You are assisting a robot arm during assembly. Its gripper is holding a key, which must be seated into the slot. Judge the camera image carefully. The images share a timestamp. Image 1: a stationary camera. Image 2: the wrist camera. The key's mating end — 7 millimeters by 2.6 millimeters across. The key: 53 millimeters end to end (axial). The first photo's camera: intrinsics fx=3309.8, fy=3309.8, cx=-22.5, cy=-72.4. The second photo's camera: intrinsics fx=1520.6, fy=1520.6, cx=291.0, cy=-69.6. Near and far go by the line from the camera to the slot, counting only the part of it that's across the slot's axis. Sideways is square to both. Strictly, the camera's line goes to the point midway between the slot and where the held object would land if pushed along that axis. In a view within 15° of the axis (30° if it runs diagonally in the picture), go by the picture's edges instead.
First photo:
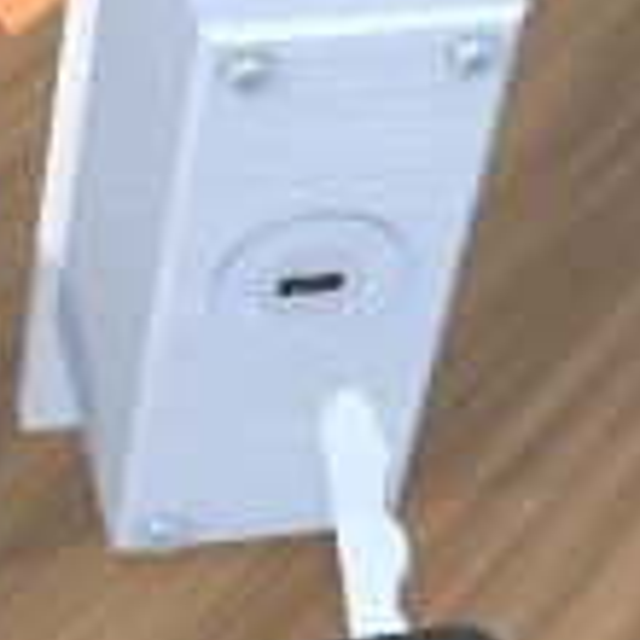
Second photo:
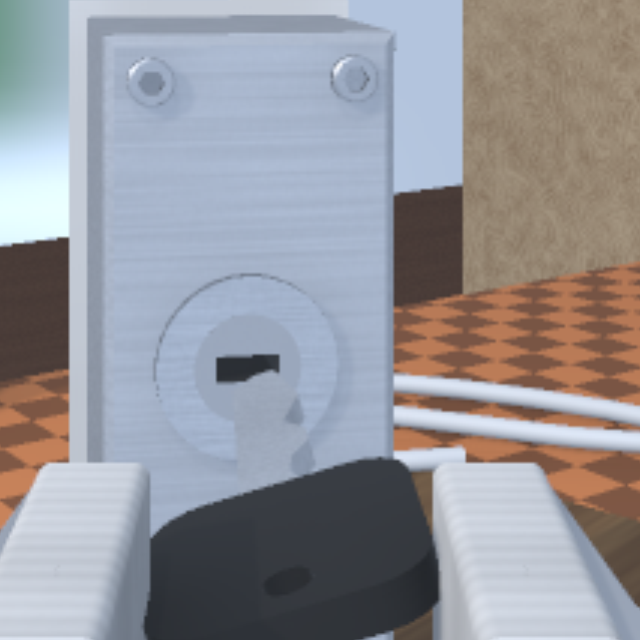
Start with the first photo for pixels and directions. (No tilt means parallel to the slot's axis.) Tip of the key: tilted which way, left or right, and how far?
8° to the right
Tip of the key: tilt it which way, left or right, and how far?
8° to the left
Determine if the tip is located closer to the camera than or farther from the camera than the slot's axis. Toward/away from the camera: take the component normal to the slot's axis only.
Closer
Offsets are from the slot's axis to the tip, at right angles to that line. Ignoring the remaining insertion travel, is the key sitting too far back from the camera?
No.
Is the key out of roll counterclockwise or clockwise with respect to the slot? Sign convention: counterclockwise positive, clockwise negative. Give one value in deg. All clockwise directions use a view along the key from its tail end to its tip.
16
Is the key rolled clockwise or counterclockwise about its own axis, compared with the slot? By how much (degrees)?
Counterclockwise, 16°
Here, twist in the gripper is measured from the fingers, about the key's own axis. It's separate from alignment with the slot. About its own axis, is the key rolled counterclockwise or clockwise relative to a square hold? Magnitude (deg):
Counterclockwise, 16°
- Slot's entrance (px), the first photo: (310, 284)
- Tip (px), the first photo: (350, 396)
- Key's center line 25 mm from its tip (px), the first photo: (380, 595)
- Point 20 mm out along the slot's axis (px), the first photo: (356, 425)
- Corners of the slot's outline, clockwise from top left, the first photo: (280, 278), (344, 272), (340, 290), (276, 296)
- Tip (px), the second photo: (266, 384)
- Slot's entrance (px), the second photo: (248, 368)
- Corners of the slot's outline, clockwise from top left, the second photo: (216, 357), (278, 353), (278, 379), (216, 383)
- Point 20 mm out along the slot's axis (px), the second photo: (277, 422)
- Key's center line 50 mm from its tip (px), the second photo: (295, 611)
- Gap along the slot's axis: 18.8 mm
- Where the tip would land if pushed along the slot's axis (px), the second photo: (240, 337)
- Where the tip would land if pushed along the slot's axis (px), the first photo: (307, 263)
